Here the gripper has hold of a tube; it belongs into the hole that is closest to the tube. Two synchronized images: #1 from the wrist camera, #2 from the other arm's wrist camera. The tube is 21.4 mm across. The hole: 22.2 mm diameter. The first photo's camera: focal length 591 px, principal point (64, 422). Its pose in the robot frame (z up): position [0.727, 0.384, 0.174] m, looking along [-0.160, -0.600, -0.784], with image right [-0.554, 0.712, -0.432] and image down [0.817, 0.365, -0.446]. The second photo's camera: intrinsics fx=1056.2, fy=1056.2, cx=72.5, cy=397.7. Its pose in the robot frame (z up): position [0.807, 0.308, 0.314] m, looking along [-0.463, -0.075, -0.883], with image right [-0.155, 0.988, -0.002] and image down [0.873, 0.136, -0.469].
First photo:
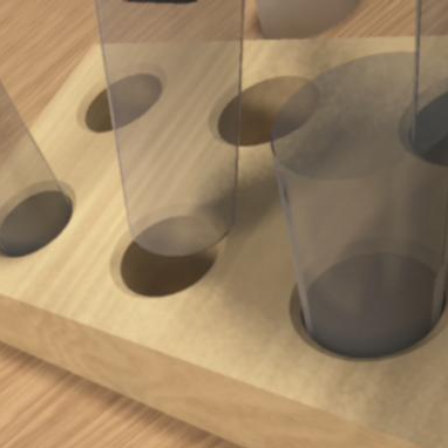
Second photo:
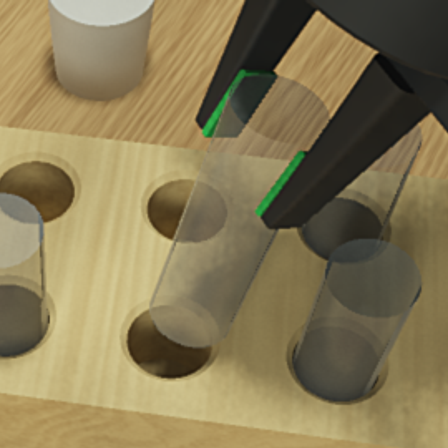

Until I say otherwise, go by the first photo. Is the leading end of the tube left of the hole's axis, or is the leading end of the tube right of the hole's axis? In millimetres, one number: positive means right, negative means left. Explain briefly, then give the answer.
Leading end at (181, 221), hole at (165, 249)
Gap along the axis ≈ 6.0 mm
Pushed straight in, it lands at (189, 241)
Its miss has a component of 24.6 px right
Scale that way ≈ 4.92 px/mm
Offset = 24.6 / 4.92 = 5.0 mm
=> 5.0
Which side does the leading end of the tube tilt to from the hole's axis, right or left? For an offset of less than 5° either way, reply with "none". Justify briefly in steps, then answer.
Leading end at (181, 221)
30 mm back along its center line: (172, 73)
If it were straight, that would be at (130, 90)
The difference has a component of 46.4 px right
At about 6.62 px/mm, that's 46.4 / 6.62 = 7.0 mm
Its back end leans asin(7.0 / 30) = 13° that way, so its leading end points left
=> left
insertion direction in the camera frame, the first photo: [0.43, 0.45, 0.78]
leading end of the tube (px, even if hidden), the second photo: (189, 316)
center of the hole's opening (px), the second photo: (170, 337)
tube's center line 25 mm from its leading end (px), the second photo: (218, 248)
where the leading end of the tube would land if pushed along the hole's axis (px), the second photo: (186, 329)
